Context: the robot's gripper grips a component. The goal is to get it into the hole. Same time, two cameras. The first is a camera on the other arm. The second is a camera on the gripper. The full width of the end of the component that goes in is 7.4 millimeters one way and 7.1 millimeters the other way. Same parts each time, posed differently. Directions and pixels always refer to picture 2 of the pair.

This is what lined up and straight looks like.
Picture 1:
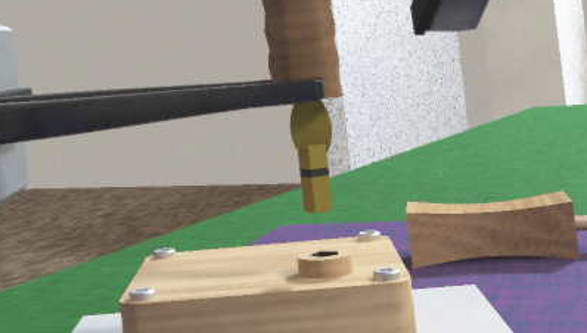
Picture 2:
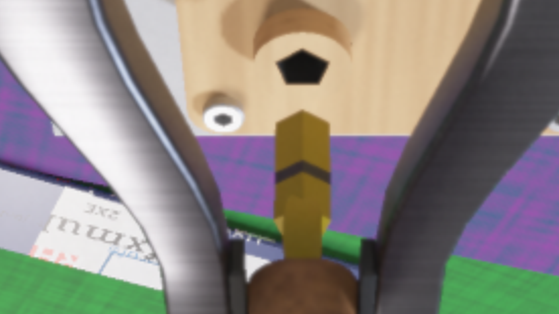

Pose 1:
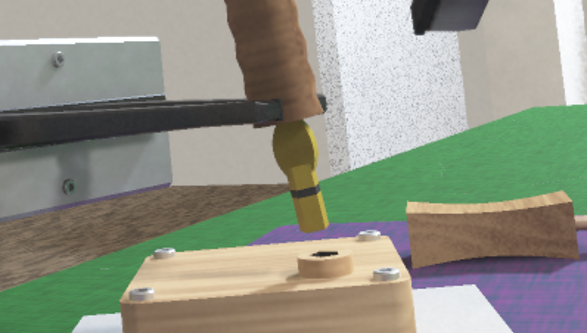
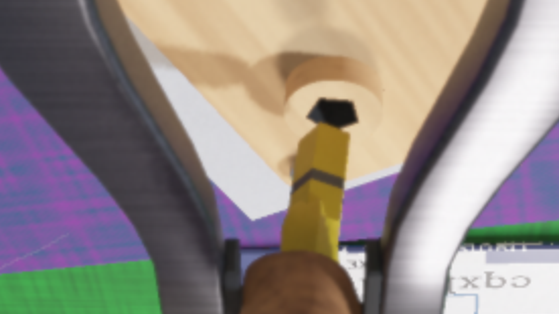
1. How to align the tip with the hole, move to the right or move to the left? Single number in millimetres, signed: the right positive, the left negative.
+0.8
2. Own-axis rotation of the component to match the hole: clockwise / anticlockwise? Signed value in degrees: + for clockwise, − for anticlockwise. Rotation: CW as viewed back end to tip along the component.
-14
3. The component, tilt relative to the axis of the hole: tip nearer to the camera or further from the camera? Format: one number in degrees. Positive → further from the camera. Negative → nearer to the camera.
+6
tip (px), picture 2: (326, 142)
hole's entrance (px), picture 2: (333, 114)

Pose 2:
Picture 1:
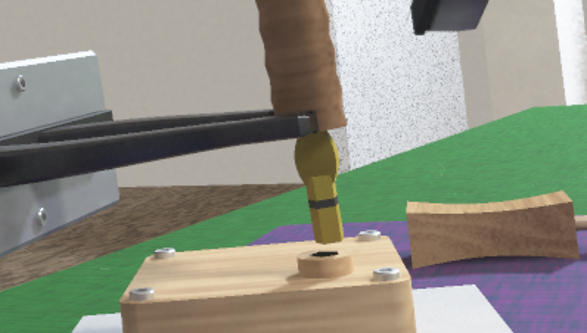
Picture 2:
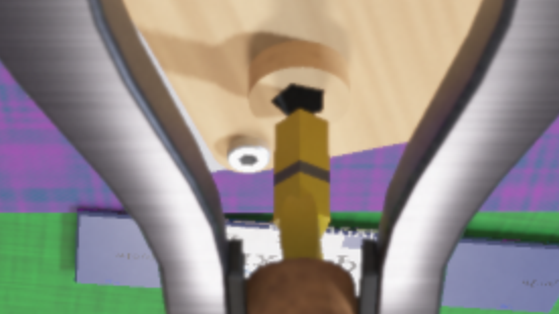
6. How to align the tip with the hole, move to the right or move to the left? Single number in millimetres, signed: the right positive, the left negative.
-0.3
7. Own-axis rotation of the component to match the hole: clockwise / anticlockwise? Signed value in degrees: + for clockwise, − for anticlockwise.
-11
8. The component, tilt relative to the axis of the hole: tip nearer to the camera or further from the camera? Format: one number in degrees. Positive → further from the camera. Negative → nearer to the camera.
+3
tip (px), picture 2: (302, 127)
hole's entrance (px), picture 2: (299, 101)

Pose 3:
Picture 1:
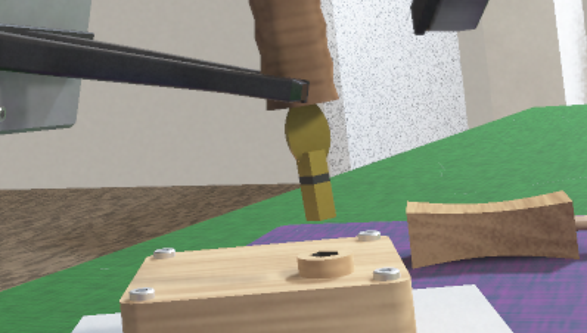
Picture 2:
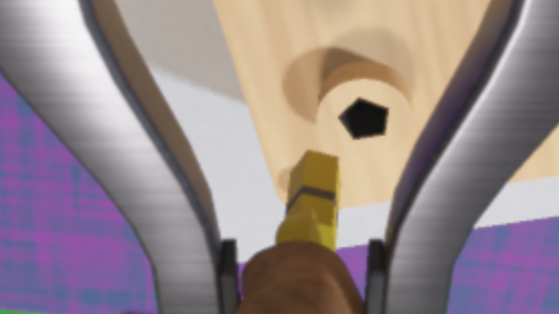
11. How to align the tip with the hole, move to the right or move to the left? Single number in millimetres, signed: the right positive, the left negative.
+6.3
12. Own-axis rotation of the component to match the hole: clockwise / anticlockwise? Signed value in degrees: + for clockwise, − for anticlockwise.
+9
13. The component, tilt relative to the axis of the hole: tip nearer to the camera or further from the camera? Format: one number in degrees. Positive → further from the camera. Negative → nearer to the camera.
+3
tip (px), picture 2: (317, 169)
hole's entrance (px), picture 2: (364, 119)

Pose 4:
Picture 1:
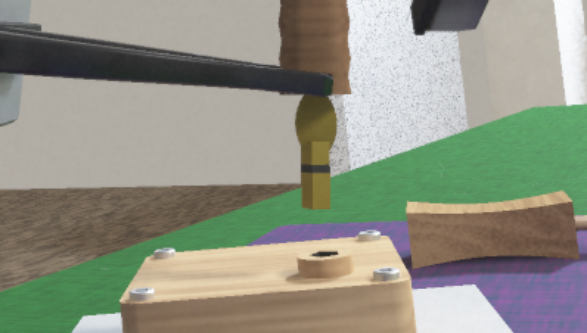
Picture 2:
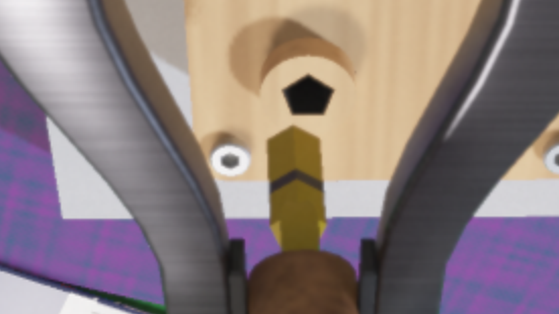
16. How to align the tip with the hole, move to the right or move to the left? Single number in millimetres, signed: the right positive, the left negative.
+2.2
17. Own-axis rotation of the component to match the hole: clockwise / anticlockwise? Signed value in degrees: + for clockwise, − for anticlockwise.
0
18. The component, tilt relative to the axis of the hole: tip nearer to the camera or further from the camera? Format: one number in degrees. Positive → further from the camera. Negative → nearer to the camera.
-5
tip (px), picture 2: (293, 144)
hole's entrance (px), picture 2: (308, 96)

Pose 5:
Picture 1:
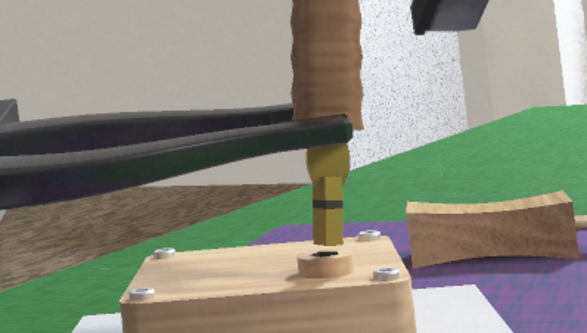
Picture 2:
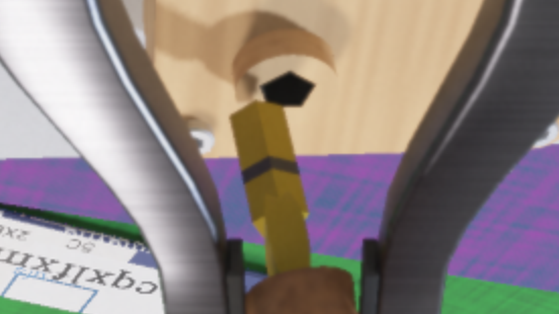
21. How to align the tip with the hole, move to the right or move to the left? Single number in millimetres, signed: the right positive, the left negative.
+4.5
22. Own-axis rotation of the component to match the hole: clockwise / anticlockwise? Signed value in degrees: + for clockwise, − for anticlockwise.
+6
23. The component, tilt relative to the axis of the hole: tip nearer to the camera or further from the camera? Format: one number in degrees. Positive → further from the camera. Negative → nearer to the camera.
-7
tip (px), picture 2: (256, 115)
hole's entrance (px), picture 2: (287, 91)
